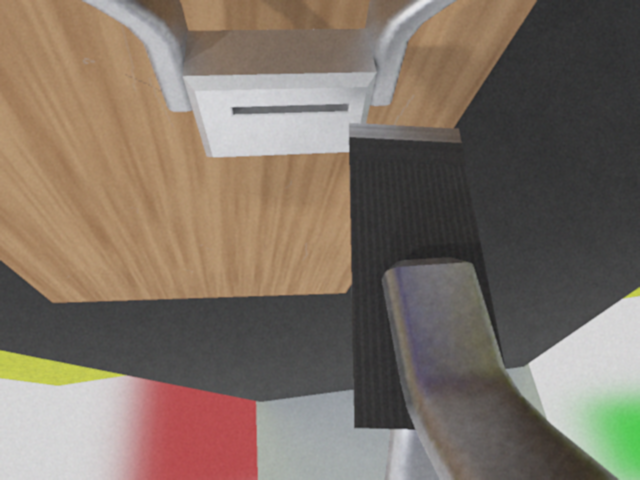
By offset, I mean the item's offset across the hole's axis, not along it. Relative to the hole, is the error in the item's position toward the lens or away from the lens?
Away from the lens

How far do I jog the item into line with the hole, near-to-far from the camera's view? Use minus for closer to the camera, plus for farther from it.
-6.9 mm

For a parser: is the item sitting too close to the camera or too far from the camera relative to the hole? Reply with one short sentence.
It is too far from the camera.

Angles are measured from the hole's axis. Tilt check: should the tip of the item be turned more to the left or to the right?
left

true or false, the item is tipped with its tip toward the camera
false

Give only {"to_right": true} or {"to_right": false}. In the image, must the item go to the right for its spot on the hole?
{"to_right": false}
